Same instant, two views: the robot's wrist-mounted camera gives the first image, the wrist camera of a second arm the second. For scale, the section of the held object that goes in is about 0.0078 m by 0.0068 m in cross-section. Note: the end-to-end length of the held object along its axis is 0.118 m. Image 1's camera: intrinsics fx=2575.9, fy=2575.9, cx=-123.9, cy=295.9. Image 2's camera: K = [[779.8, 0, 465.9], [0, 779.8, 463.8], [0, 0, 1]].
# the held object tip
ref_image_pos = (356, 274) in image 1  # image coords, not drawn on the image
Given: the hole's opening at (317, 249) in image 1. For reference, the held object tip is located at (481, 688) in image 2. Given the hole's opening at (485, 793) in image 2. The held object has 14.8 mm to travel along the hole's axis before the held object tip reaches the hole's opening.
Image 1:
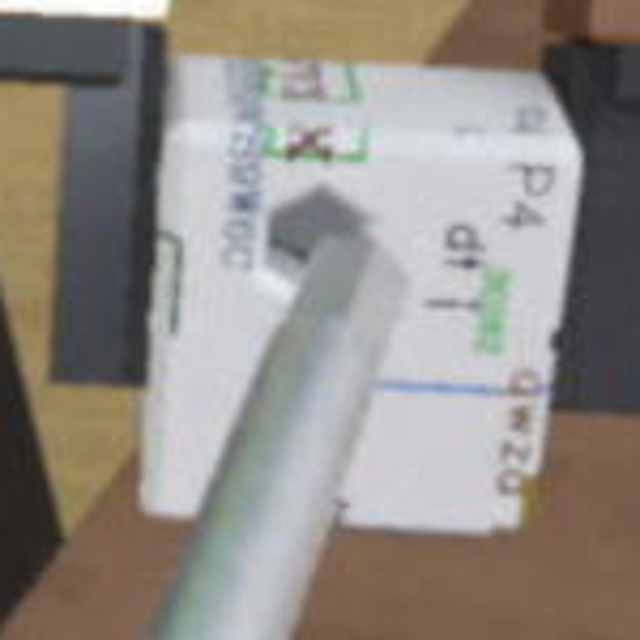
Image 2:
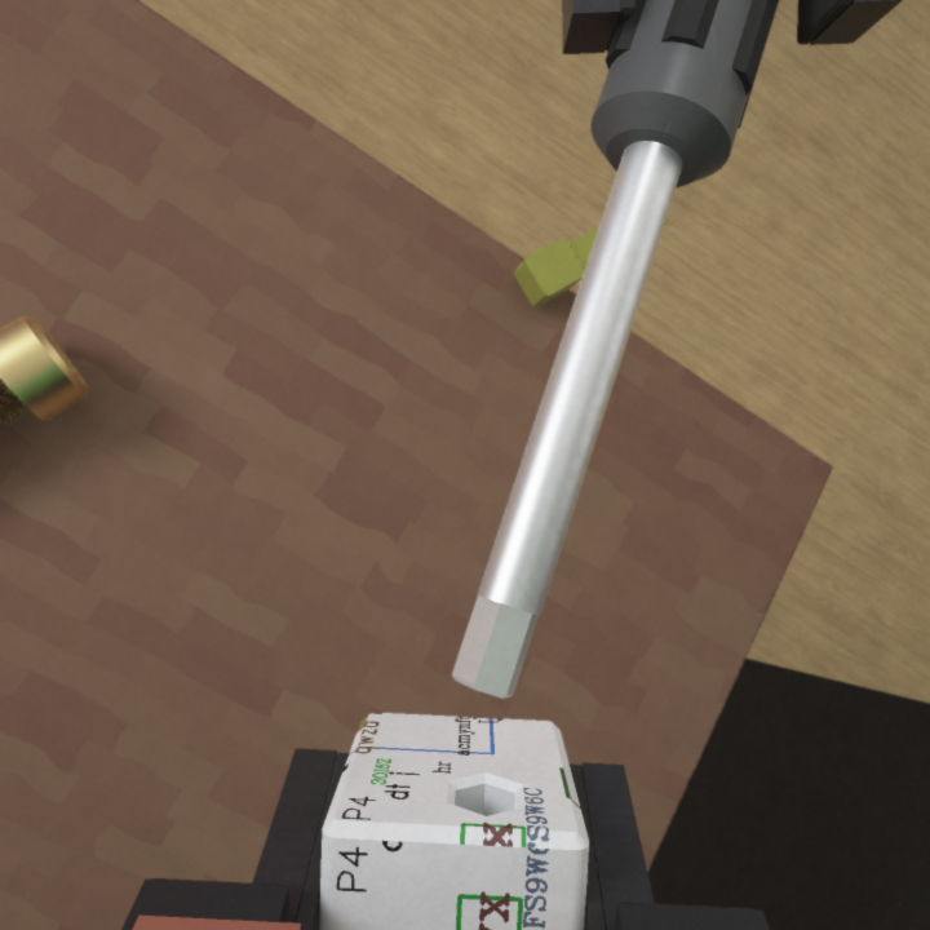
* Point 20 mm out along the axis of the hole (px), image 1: (337, 365)
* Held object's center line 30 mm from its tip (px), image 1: (246, 560)
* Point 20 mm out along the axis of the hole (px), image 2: (493, 634)
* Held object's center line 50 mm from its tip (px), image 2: (607, 300)
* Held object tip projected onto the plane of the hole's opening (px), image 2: (475, 811)
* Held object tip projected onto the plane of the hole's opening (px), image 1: (339, 193)

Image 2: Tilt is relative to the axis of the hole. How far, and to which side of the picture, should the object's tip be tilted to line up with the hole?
16° to the right

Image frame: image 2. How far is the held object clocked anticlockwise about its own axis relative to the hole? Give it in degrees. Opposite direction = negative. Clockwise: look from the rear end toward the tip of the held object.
-18

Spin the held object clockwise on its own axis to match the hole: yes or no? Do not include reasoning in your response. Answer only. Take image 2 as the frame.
No

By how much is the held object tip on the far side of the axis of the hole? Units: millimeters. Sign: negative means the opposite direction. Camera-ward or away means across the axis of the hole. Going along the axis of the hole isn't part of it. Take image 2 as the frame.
-5

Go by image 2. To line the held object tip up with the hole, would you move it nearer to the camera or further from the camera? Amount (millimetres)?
Further, 5 mm

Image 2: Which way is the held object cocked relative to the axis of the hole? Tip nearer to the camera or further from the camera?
Nearer

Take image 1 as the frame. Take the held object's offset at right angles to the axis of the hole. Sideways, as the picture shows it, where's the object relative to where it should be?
Too far right

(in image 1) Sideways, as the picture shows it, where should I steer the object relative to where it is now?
Further left
